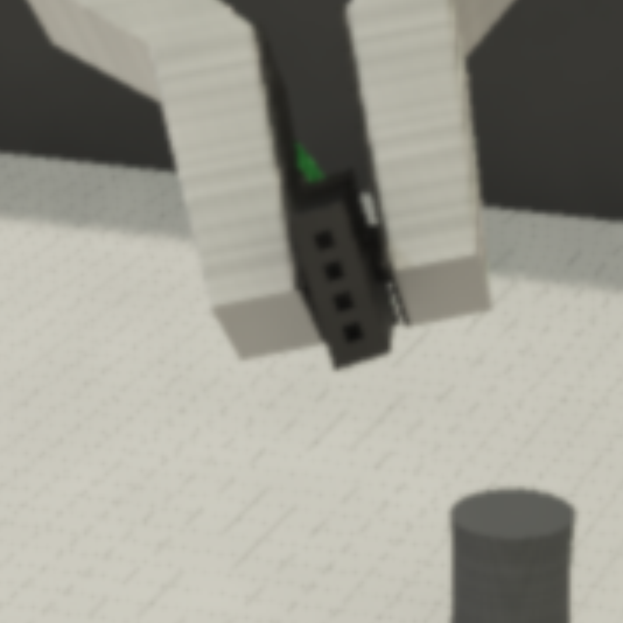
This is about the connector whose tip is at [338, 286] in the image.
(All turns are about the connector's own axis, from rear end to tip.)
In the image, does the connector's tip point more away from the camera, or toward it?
toward

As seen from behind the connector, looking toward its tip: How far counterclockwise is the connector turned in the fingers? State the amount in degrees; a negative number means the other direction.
-6

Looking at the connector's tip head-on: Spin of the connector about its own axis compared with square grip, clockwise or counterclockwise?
counterclockwise

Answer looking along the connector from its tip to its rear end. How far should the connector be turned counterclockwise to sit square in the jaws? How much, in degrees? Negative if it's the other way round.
-6
